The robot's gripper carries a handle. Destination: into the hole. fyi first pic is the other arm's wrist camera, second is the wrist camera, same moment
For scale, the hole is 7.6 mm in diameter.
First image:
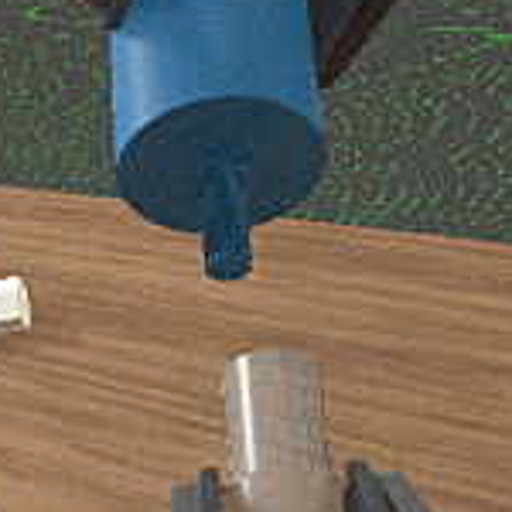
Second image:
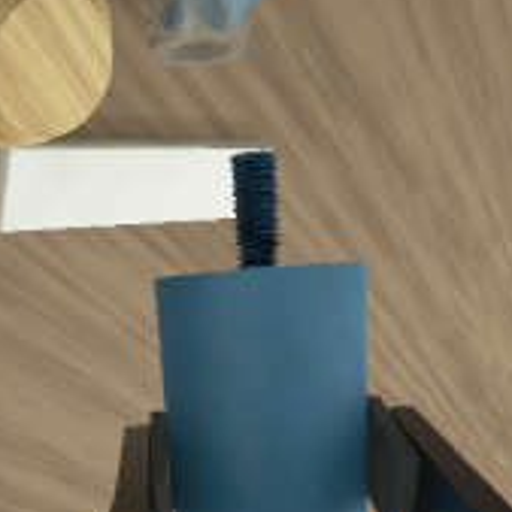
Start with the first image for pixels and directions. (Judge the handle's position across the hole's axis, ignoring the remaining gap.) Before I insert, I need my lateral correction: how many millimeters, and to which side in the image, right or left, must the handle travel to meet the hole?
4.3 mm, right
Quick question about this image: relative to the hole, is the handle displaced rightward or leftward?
It's displaced leftward.
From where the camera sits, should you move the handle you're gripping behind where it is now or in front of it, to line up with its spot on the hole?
Behind
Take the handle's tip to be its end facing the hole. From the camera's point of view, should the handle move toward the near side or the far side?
Toward the far side.
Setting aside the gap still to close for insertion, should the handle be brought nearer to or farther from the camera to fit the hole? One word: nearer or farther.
farther
